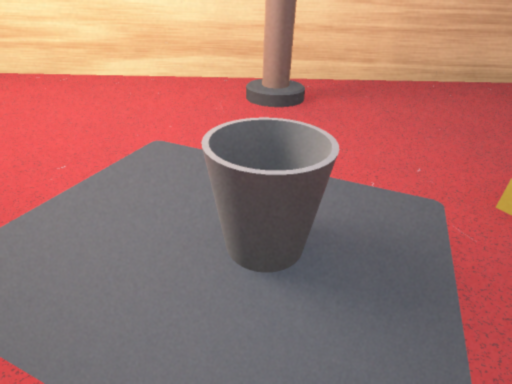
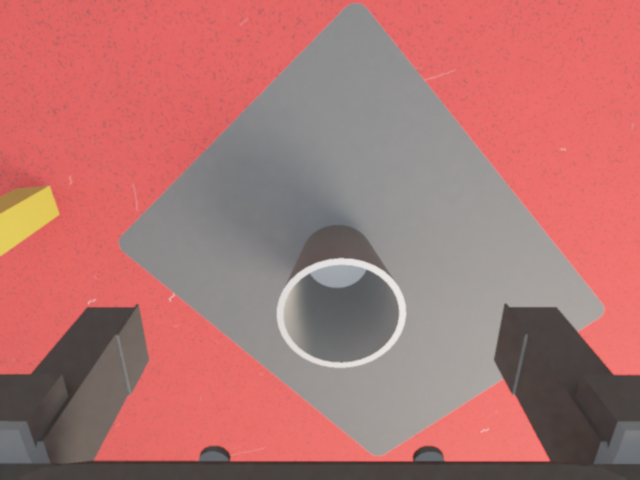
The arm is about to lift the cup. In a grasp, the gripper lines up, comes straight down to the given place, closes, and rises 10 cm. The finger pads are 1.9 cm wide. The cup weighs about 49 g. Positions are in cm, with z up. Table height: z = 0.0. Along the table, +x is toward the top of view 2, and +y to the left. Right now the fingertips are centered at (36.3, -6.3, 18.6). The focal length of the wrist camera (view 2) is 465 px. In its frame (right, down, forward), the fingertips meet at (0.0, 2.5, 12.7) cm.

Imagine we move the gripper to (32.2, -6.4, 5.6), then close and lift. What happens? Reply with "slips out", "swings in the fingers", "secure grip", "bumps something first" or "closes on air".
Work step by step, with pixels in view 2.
Open fingertips: (238, 256) and (409, 256)
Their height above the table: 5.6 cm
Way in: clear.
The fingers overlap it by 1.7 cm from their tips.
They meet a corner or a slope.
That's too steep for friction to hold.
Answer: slips out
